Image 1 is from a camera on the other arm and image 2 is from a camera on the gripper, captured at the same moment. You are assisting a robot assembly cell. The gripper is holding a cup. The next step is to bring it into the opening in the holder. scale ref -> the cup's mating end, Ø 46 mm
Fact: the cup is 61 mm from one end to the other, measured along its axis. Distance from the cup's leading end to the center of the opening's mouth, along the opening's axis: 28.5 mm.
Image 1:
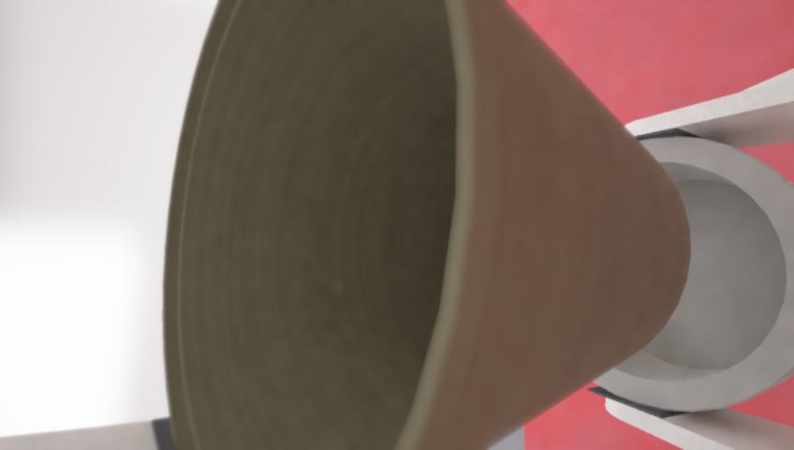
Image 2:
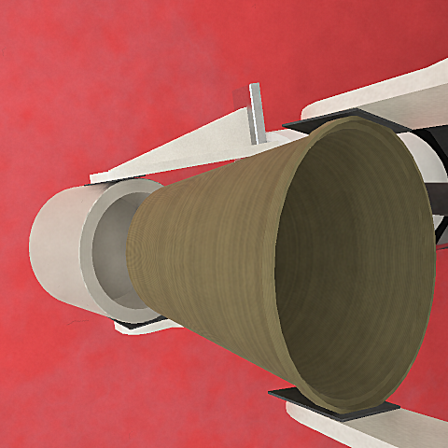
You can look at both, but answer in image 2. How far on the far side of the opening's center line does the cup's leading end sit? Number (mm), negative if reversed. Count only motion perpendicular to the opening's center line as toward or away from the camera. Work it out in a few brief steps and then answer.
Image 2: leading end at (179, 250), opening at (141, 250)
Image 1: leading end at (553, 246), opening at (645, 268)
Let g be the gap along the axis, d the offset away from image 2's camera, and s the offset downward in image 2
s ≈ -1.2 mm
In image 2 it looks 12.9 mm out along the axis: 0.61 g + 0.79 d = 12.9
In image 1 it looks 15.4 mm out along the axis: 0.37 g - 0.89 d + 0.26 s = 15.4
Solving: g = 28.6 mm, d = -5.8 mm
Answer: -5.8
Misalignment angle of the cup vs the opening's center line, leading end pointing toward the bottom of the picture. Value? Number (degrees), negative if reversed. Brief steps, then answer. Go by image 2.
Leading end at (179, 250)
50 mm back along its center line: (319, 260)
If it were straight, that would be at (319, 260)
The difference has a component of 0.0 px toward the top of the picture
At about 4.04 px/mm, that's 0.0 / 4.04 = 0.0 mm
Its tail end leans asin(0.0 / 50) = 0° that way
Answer: 0
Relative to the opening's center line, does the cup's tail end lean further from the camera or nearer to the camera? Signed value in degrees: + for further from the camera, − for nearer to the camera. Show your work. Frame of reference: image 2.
Leading end at (179, 250)
50 mm back along its center line: (319, 260)
If it were straight, that would be at (319, 260)
The difference has a component of 0.0 px further from the camera
At about 2.42 px/mm, that's 0.0 / 2.42 = 0.0 mm
Its tail end leans asin(0.0 / 50) = 0° that way
Answer: 0
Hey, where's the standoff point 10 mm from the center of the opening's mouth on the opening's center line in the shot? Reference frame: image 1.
(624, 266)
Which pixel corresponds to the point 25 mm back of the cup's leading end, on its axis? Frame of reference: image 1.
(465, 235)
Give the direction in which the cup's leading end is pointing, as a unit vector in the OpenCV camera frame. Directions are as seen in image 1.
[0.78, 0.10, 0.62]
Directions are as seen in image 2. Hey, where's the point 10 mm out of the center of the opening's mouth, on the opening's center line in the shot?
(157, 251)
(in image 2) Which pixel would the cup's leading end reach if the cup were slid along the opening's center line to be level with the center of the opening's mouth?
(130, 246)
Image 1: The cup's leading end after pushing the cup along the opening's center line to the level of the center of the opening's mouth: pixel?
(621, 254)
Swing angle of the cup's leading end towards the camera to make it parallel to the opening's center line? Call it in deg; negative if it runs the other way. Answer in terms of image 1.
0
